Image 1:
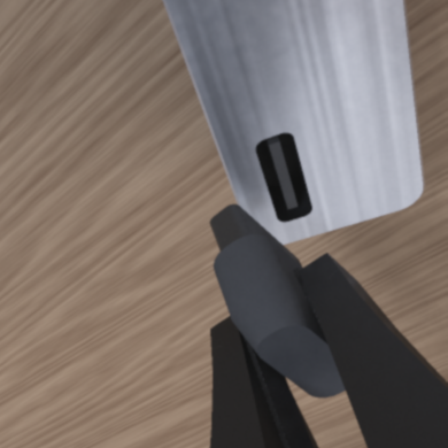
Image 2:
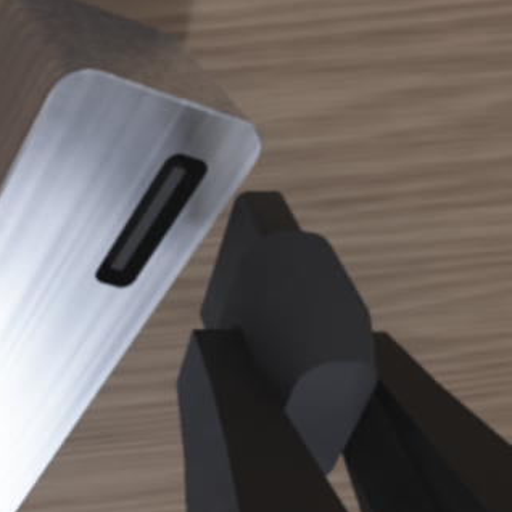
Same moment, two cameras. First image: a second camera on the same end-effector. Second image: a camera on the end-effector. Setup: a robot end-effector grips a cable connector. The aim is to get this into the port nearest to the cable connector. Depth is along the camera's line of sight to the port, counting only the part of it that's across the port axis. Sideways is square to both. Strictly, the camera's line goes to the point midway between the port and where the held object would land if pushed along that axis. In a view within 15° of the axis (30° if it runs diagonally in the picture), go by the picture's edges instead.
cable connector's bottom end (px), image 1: (254, 241)
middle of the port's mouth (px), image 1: (285, 180)
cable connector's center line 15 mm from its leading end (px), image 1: (282, 304)
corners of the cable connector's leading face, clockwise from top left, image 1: (205, 221), (233, 199), (302, 261), (274, 279)
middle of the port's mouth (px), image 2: (149, 224)
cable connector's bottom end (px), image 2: (238, 258)
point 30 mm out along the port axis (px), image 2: (249, 388)
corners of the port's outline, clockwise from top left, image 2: (171, 150), (213, 163), (129, 290), (90, 280)
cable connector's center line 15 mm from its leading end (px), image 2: (278, 345)
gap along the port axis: 8.6 mm
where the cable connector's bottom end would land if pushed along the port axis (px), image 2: (211, 219)
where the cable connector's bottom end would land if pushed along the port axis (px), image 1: (245, 206)

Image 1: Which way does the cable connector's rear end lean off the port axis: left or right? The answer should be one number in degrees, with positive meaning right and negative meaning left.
5

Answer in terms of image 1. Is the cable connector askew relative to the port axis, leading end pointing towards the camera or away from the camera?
away

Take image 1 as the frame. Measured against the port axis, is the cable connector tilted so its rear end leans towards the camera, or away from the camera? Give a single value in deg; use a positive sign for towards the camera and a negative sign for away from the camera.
5

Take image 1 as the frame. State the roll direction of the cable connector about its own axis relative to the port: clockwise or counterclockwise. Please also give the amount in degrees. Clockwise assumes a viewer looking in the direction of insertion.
21° counterclockwise

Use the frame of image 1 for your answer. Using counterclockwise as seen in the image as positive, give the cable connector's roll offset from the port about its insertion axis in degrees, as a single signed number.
21

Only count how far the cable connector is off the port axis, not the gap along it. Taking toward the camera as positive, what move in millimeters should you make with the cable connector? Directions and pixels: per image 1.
3.0 mm

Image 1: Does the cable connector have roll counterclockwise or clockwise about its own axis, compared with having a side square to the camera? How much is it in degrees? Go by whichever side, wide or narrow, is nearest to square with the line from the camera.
18° counterclockwise
